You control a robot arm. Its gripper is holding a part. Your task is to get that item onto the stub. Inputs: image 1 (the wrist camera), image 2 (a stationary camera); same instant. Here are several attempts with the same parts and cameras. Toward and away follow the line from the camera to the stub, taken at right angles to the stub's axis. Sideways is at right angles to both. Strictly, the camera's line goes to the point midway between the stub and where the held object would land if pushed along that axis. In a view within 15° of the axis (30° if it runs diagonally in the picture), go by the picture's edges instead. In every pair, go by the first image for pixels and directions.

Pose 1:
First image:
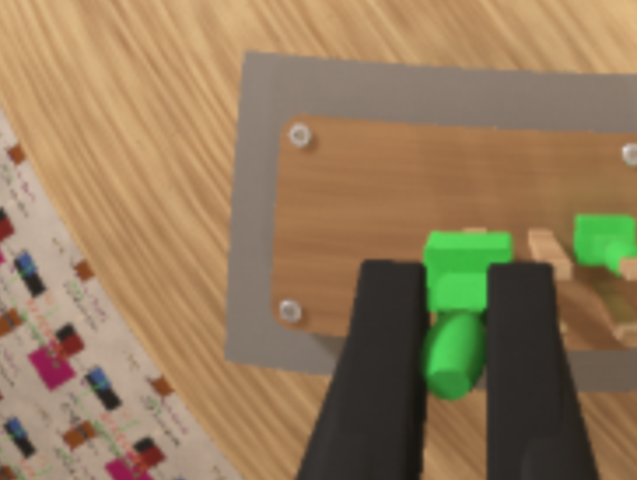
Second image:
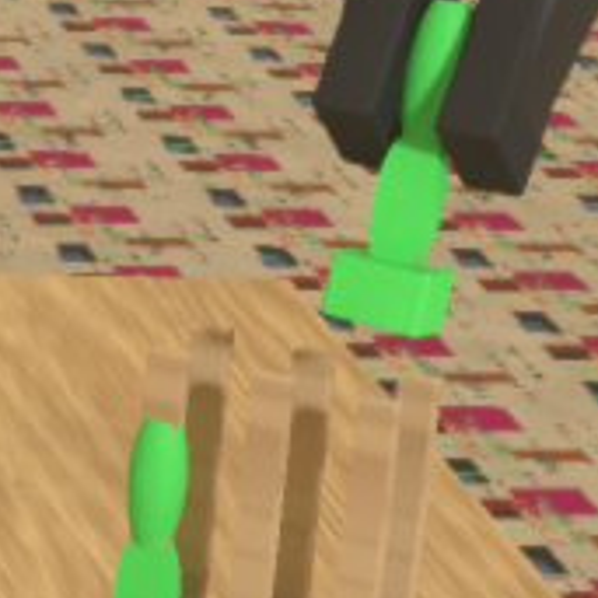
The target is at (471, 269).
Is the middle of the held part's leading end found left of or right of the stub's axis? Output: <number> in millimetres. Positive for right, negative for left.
0.1
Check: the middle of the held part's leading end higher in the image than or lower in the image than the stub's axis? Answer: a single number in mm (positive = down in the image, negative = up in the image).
-3.3
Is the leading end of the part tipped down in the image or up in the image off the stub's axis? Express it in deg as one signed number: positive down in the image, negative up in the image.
-11

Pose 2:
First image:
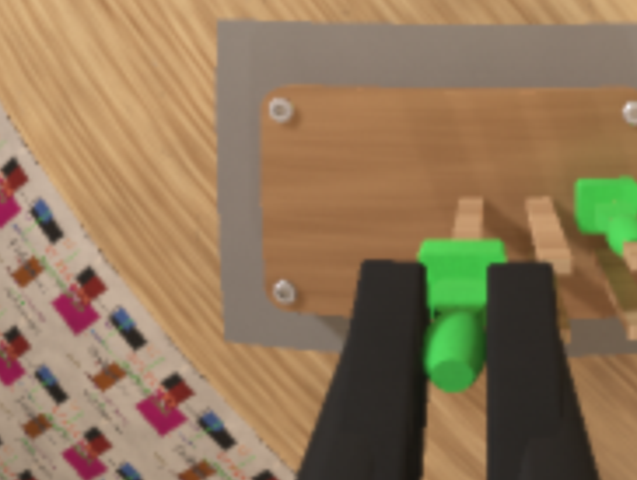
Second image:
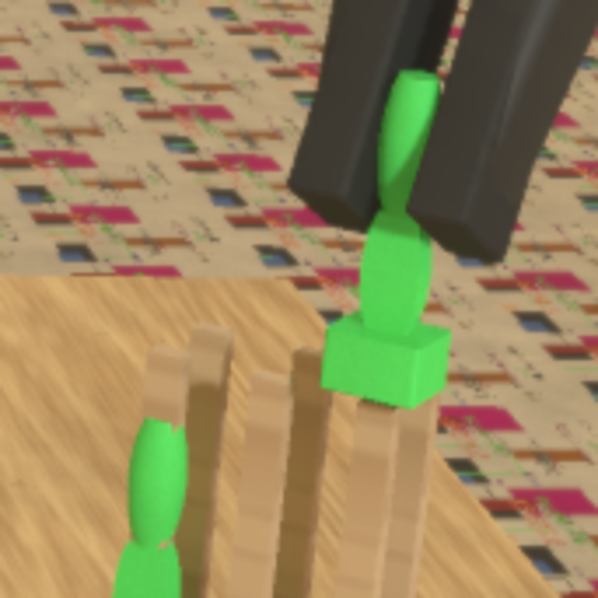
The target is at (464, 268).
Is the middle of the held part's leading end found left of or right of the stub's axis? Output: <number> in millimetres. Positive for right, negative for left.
0.0
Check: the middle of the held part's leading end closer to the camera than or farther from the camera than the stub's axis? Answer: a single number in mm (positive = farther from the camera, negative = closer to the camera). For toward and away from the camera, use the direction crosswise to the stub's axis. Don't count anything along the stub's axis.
0.0
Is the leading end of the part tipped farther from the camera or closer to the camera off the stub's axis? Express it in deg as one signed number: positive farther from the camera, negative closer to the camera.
0

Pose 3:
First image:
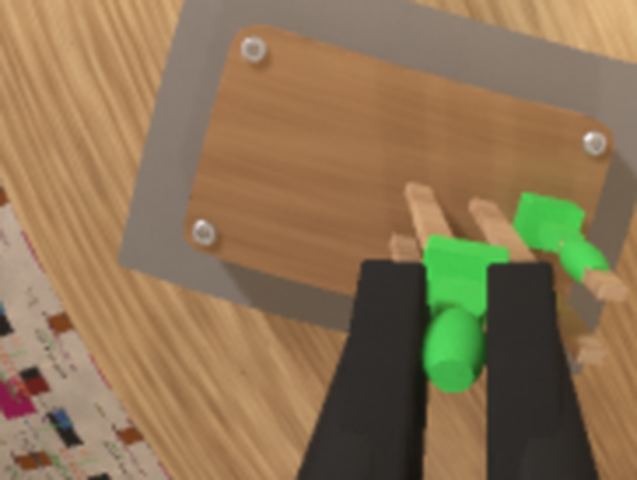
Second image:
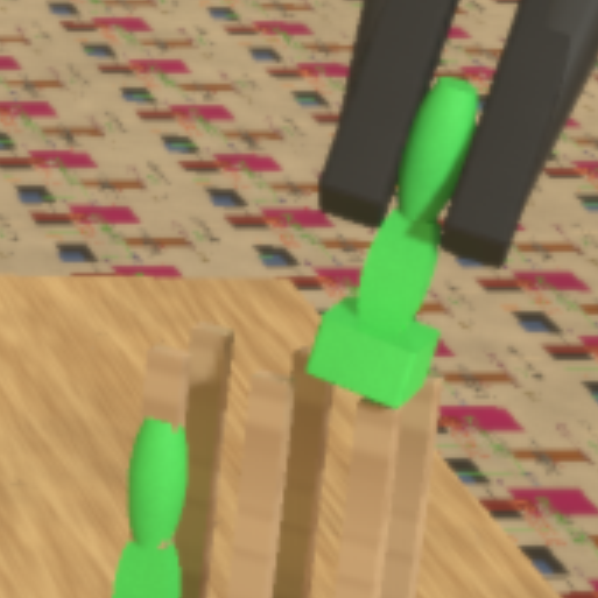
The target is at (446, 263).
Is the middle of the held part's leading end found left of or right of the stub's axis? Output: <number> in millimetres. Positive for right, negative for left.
2.2
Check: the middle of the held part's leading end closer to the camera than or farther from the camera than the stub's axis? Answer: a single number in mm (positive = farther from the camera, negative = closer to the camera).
1.6
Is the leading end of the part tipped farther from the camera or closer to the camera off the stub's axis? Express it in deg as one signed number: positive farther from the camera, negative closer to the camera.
6

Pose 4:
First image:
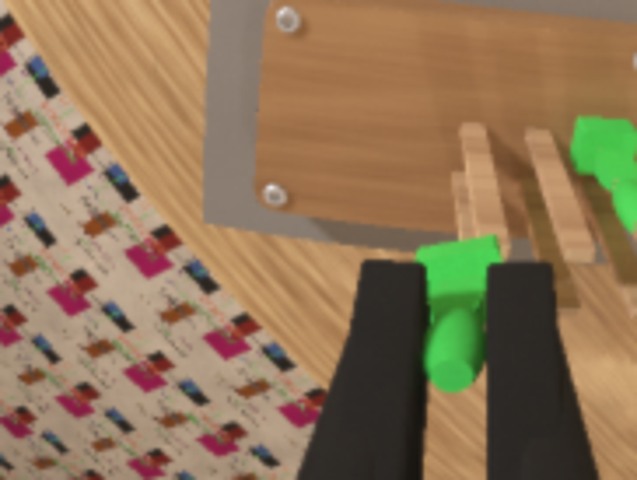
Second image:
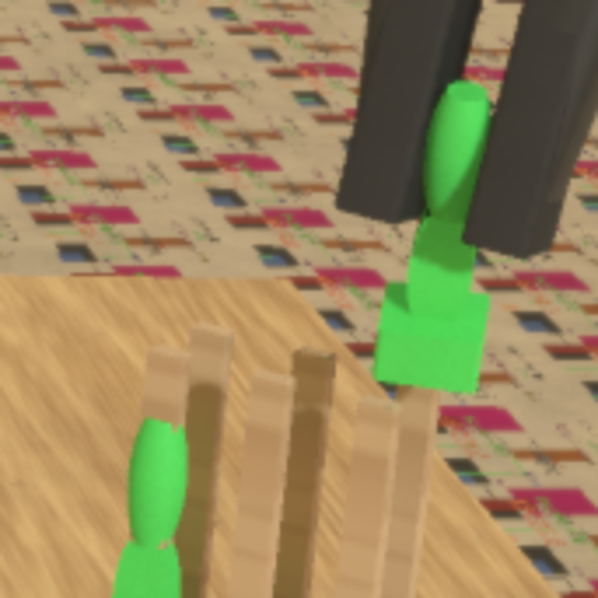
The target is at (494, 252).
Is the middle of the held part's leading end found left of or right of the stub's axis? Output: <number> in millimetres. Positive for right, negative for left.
-5.7
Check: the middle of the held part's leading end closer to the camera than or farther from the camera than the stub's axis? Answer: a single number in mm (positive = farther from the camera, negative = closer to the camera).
-1.6
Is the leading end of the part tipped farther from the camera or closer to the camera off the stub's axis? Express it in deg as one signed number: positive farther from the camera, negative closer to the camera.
19

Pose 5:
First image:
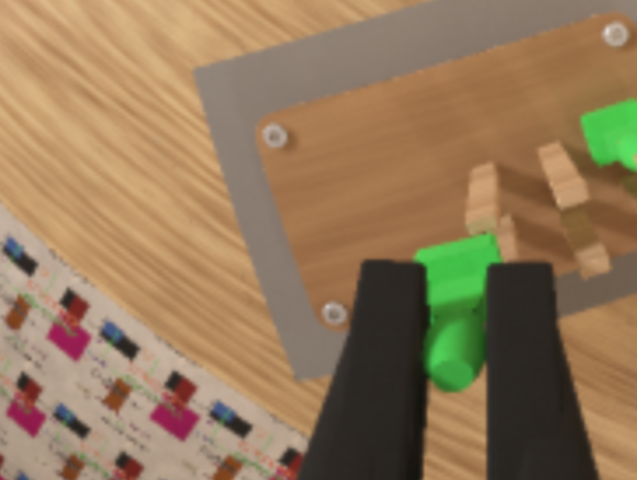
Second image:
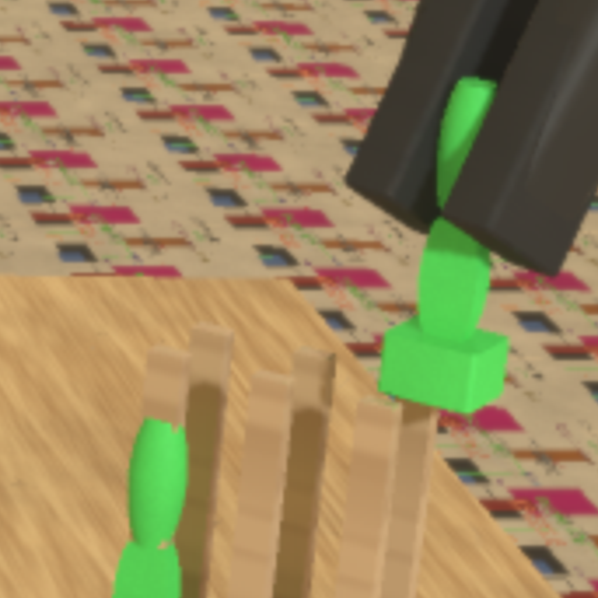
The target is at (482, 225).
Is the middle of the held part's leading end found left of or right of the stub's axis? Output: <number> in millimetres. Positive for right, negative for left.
-2.6
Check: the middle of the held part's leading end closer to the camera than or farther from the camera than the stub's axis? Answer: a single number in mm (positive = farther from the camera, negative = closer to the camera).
8.4
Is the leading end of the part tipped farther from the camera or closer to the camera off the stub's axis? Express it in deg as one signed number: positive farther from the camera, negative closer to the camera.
0
